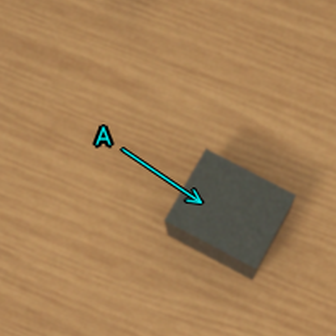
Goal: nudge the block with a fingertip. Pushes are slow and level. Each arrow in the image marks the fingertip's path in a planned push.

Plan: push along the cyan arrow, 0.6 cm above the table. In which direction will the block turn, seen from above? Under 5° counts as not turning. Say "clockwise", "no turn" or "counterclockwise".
no turn
